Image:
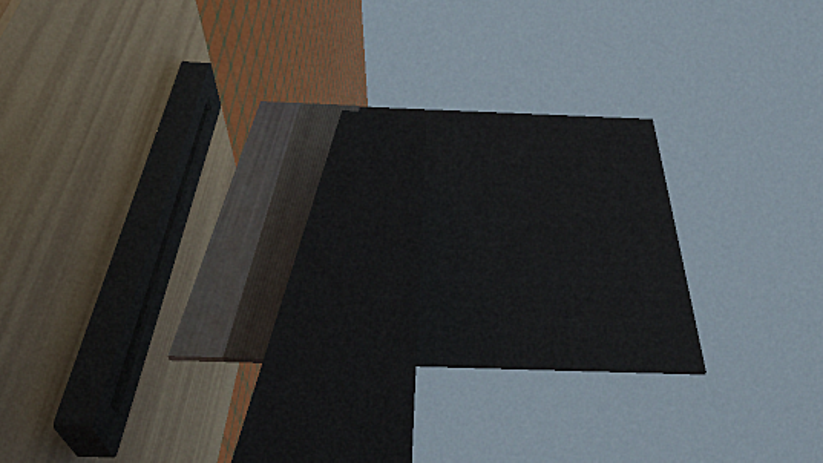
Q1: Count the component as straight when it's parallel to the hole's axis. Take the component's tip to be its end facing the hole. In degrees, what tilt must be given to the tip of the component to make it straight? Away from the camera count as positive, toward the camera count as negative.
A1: -2°

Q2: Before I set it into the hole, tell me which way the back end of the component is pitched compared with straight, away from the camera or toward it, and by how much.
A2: Toward the camera by 2°

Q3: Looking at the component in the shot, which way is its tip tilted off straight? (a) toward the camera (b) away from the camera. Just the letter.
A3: b

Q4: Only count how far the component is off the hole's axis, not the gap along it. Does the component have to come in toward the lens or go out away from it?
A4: out

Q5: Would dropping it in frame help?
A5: Yes

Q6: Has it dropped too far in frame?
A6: No

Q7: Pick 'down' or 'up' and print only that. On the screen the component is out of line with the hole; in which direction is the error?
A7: up
